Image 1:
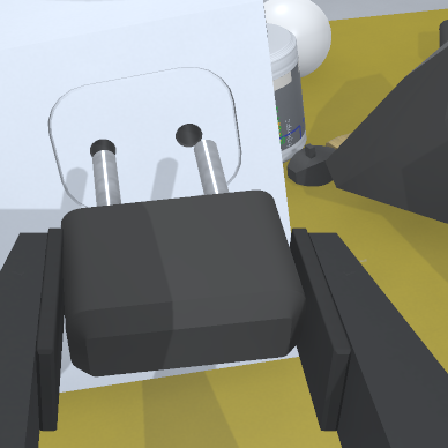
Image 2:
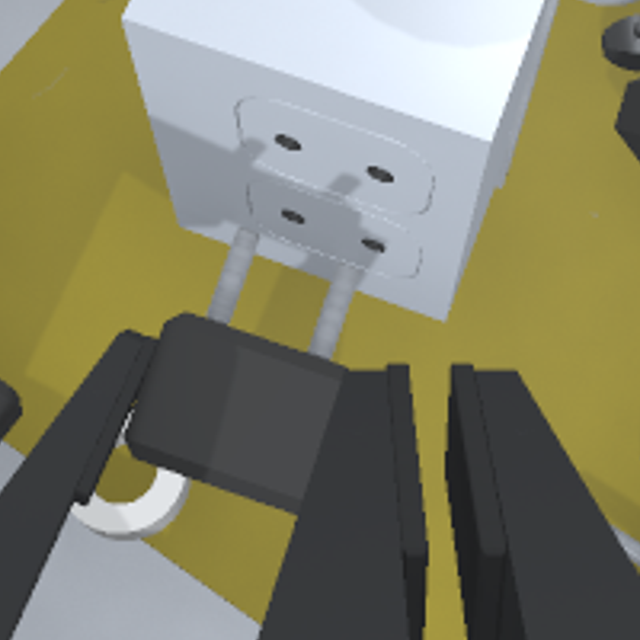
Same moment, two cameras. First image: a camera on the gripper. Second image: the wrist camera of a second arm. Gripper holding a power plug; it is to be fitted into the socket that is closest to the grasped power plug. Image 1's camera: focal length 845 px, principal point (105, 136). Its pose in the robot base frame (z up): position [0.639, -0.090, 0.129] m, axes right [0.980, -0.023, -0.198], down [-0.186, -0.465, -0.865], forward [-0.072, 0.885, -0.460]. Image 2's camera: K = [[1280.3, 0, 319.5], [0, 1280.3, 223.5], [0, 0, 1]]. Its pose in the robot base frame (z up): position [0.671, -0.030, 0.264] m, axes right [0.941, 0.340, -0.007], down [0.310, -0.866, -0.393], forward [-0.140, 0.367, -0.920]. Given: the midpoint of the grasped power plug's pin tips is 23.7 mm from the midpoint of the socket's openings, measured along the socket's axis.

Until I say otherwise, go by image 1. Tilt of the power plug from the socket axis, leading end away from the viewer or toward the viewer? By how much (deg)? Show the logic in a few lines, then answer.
If it were straight, the power plug would be seen about 29° from end-on
It's seen about 42° from end-on
Its rear end leans 42 - 29 = 13° away from the viewer, so its leading end points toward the viewer
Answer: toward, 13 degrees

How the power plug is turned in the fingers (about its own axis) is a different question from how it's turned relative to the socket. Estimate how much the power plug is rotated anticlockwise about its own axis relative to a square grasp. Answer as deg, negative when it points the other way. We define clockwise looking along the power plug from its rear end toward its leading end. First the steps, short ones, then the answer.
Across its leading end, its midline runs from (92, 158) to (216, 145)
Square in the fingers, that would run from (92, 154) to (215, 149)
So it's rolled about 4° anticlockwise
Answer: 4

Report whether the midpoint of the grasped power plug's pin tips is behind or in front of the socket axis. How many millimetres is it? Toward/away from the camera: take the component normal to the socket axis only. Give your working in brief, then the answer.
Image 1: leading end at (154, 151), socket at (145, 143)
Image 2: leading end at (299, 248), socket at (333, 158)
Let g be the gap along the axis, d the offset away from image 1's camera, and s the offset to the right in image 1
s ≈ 1.5 mm
In image 1 it looks 1.8 mm out along the axis: 0.48 g + 0.88 d - 0.01 s = 1.8
In image 2 it looks 17.1 mm out along the axis: 0.91 g + 0.41 d - 0.03 s = 17.1
Solving: g = 23.7 mm, d = -10.9 mm
Answer: in front, 10.9 mm

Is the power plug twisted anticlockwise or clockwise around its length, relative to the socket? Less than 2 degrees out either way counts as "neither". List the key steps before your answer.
Across its leading end, its midline runs from (92, 158) to (216, 145)
Matched to the socket, that would run from (93, 163) to (215, 140)
So it's rolled about 7° clockwise
Answer: clockwise

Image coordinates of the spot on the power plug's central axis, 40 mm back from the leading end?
(185, 325)

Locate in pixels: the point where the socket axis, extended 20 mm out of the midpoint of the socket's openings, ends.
(150, 191)

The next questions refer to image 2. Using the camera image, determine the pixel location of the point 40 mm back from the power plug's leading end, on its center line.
(224, 463)

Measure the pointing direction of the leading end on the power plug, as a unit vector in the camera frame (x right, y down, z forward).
[0.32, -0.93, 0.16]

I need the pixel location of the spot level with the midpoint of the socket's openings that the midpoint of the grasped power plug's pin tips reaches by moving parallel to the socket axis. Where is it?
(346, 137)

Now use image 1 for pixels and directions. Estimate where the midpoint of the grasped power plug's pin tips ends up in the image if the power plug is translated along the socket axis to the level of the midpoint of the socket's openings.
(148, 97)

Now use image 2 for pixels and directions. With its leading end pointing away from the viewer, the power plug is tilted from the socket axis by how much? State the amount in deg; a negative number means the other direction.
-12

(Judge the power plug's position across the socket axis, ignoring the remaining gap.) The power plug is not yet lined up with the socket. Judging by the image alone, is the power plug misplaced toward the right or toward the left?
Toward the right

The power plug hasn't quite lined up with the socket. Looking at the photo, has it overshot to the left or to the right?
It has overshot to the right.

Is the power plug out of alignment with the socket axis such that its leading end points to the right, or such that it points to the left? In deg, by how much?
left, 4 degrees

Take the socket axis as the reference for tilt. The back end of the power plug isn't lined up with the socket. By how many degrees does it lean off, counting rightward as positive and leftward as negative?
+4°
